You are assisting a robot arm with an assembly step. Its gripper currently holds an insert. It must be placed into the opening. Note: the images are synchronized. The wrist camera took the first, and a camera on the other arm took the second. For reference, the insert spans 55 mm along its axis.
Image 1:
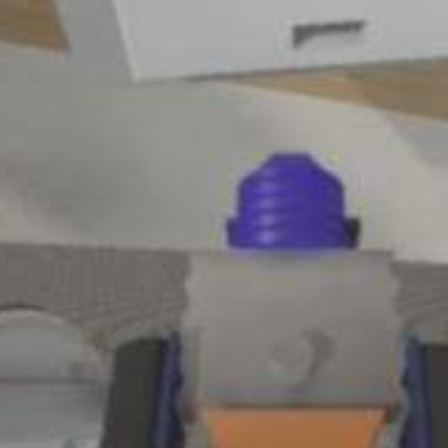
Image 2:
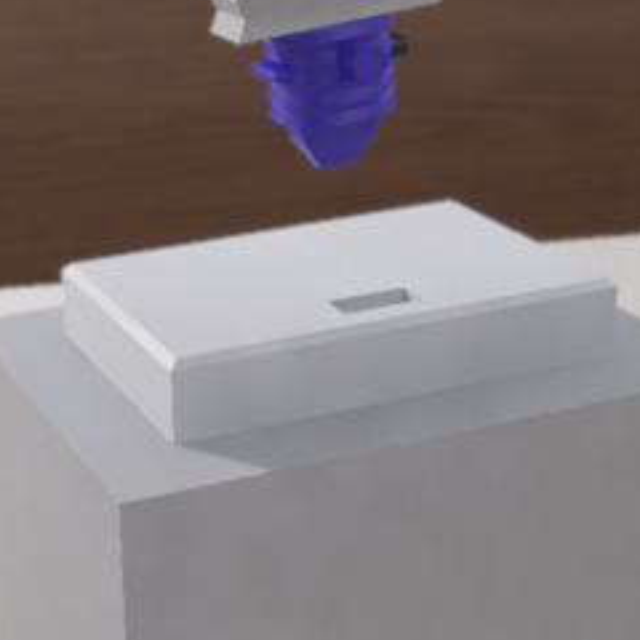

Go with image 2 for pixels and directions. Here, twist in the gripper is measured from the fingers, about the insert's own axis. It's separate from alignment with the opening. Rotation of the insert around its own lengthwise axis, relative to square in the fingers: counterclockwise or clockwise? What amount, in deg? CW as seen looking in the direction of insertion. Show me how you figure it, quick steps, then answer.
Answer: Across its tip, its midline runs from (318, 167) to (352, 159)
Square in the fingers, that would run from (318, 167) to (352, 159)
So it's rolled about 0°
=> 0°

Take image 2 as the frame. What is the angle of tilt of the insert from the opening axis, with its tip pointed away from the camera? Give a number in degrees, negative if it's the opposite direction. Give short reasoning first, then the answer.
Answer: Tip at (335, 163)
20 mm back along its center line: (326, 19)
If it were straight, that would be at (336, 17)
The difference has a component of 1.2 px toward the camera
At about 1.5 px/mm, that's 1.2 / 1.5 = 0.8 mm
Its tail end leans asin(0.8 / 20) = 2° that way, so its tip points away from the camera
=> 2

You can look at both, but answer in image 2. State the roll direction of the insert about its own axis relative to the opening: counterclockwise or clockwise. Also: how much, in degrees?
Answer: 1° clockwise

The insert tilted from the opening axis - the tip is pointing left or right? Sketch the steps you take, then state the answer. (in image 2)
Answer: Tip at (335, 163)
20 mm back along its center line: (326, 19)
If it were straight, that would be at (336, 17)
The difference has a component of 10.3 px left
At about 7.66 px/mm, that's 10.3 / 7.66 = 1.3 mm
Its tail end leans asin(1.3 / 20) = 4° that way, so its tip points right
=> right

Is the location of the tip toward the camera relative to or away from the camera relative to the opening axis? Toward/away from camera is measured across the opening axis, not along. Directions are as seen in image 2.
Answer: toward

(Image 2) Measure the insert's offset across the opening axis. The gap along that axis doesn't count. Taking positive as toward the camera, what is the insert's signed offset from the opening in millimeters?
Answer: +7.7 mm

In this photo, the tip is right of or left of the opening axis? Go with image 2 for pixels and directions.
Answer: left

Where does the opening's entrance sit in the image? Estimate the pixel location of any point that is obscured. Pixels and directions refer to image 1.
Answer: (328, 35)

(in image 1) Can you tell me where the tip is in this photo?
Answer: (290, 156)

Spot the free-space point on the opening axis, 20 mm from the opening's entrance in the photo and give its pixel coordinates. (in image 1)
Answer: (343, 121)

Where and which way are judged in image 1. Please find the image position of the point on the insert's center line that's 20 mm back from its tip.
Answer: (291, 264)

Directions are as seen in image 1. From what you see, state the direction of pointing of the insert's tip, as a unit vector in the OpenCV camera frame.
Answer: [0.01, -0.81, 0.59]

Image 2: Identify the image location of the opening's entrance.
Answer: (374, 300)

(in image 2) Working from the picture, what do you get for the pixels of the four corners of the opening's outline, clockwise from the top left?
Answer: (325, 301), (403, 287), (423, 299), (344, 314)

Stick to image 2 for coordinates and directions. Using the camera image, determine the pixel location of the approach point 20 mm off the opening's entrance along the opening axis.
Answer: (376, 168)

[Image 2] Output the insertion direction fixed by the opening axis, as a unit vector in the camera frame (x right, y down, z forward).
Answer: [0.06, 0.93, 0.37]

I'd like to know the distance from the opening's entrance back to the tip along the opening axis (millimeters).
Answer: 23.1

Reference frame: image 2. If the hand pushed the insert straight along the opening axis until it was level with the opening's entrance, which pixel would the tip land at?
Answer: (334, 319)

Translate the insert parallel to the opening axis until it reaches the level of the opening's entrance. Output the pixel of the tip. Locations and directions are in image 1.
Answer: (279, 56)
